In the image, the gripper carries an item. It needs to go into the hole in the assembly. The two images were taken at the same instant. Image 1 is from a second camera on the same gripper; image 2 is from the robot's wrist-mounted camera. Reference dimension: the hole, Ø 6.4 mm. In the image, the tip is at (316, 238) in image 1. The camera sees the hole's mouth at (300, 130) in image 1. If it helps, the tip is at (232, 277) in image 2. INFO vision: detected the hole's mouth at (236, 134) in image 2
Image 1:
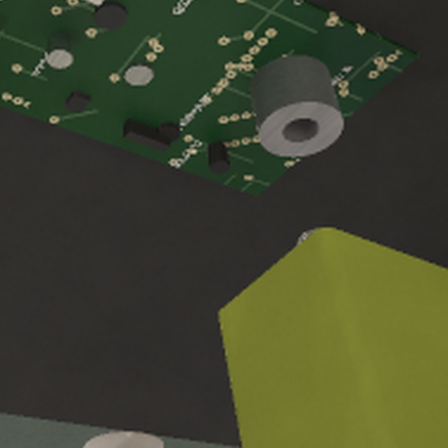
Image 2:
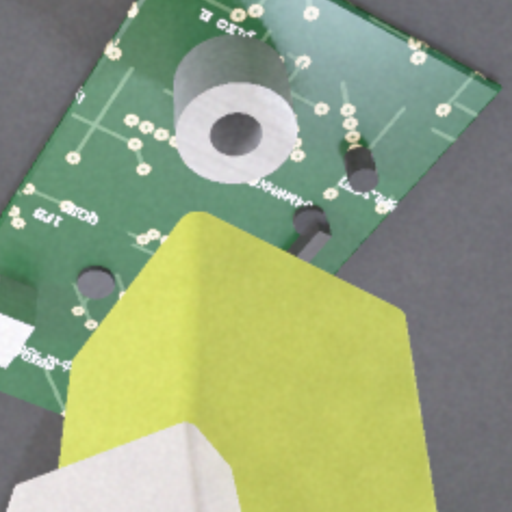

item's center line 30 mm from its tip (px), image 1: (366, 420)
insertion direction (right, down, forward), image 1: [-0.01, -0.76, 0.65]
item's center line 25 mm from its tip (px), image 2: (234, 453)
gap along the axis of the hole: 24.0 mm
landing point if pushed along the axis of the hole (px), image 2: (220, 149)
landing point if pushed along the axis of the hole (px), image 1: (290, 124)
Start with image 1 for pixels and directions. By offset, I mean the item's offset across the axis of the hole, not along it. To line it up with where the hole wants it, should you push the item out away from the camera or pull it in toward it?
Push out
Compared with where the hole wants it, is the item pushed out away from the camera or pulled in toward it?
Pulled in
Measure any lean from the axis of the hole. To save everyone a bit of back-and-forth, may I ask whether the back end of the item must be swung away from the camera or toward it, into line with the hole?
Away
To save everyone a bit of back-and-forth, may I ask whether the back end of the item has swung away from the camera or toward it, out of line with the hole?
Toward
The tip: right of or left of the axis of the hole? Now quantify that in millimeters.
left, 1.5 mm
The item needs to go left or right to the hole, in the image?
Right
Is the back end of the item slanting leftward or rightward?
It slants rightward.
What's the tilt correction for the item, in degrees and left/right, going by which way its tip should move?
2° right
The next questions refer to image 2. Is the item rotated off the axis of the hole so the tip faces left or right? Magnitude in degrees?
right, 3 degrees
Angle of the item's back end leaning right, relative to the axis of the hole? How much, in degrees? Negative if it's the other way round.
-3
